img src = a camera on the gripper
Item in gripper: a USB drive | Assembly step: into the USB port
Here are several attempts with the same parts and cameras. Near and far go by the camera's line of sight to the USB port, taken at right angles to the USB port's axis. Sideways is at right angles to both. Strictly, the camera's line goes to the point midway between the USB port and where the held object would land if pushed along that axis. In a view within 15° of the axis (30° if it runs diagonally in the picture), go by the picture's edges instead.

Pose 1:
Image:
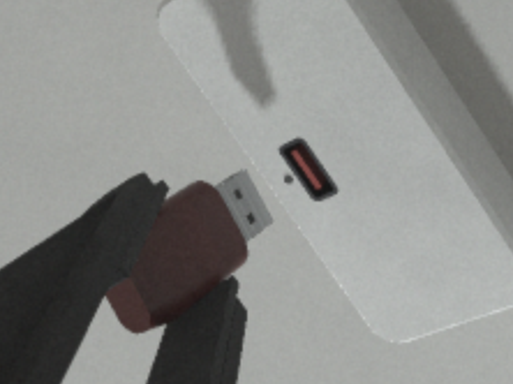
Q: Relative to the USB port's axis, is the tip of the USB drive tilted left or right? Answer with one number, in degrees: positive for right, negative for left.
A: +11.9
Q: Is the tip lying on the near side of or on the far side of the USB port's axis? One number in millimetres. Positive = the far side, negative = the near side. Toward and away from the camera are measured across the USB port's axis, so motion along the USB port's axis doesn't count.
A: +4.5
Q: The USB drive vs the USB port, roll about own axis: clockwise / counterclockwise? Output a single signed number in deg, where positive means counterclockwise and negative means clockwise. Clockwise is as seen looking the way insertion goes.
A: -0.4
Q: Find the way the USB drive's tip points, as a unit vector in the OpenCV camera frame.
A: [0.49, -0.30, 0.82]

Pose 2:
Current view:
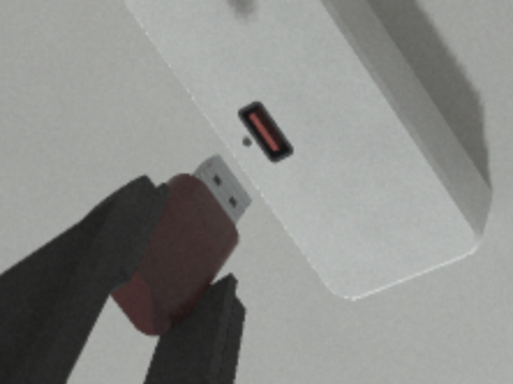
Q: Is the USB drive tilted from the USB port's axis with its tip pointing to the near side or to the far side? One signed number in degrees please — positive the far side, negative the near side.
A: 0.0
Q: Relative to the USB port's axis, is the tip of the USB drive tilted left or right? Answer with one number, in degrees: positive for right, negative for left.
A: 0.0
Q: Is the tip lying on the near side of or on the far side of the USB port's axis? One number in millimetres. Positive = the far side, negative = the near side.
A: 0.0
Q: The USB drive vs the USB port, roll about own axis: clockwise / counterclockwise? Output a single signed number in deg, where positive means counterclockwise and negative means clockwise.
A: 0.0
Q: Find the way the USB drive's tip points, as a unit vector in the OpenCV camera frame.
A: [0.30, -0.41, 0.86]

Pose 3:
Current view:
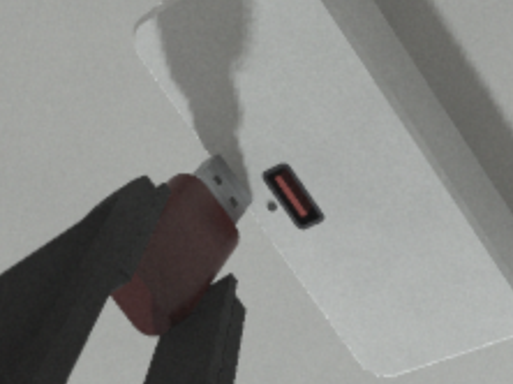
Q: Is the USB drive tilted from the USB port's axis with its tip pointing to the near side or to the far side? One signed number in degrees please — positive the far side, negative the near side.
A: -0.2
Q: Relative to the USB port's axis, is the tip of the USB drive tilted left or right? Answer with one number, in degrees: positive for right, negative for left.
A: +0.1
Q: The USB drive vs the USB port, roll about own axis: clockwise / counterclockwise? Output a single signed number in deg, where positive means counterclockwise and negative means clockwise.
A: +0.1
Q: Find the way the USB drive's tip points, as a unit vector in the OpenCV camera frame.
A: [0.31, -0.41, 0.86]

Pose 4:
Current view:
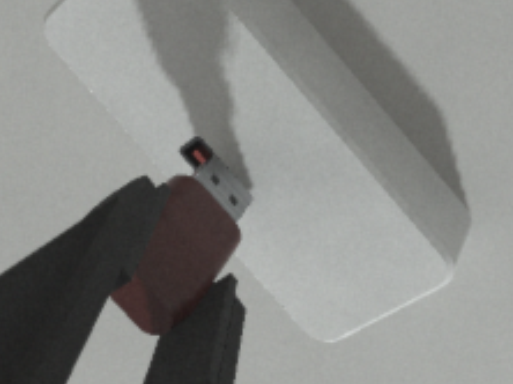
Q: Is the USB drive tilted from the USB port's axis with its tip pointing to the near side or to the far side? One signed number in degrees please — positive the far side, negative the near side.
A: +2.7
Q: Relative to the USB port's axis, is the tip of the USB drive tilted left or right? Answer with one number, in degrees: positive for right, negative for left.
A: -1.5
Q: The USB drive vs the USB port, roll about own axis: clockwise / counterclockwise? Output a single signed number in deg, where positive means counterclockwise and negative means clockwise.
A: -0.7
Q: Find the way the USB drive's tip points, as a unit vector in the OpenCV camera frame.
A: [0.30, -0.41, 0.86]

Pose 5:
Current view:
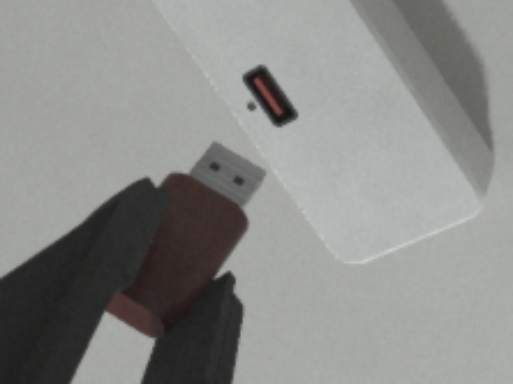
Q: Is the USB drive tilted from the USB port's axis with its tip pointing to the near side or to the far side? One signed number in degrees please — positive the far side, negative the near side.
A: -13.9
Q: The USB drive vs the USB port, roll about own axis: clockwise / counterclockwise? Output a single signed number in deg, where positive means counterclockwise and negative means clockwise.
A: +31.5
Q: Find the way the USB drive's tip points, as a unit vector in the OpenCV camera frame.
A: [0.41, -0.57, 0.71]
